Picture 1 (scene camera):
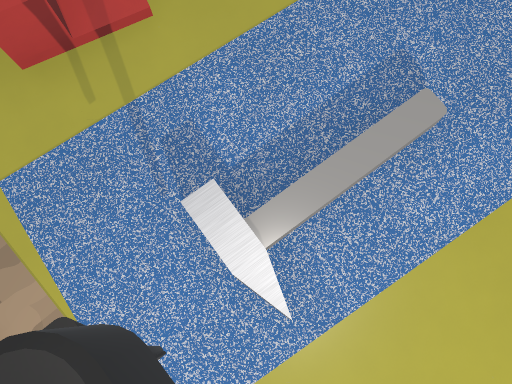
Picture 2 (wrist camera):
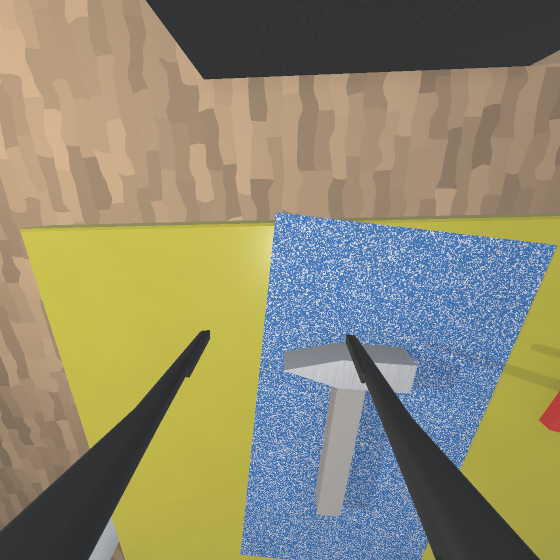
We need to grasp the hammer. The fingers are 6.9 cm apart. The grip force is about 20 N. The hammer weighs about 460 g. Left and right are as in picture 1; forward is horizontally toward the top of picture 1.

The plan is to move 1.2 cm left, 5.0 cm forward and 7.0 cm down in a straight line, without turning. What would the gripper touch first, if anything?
Nothing
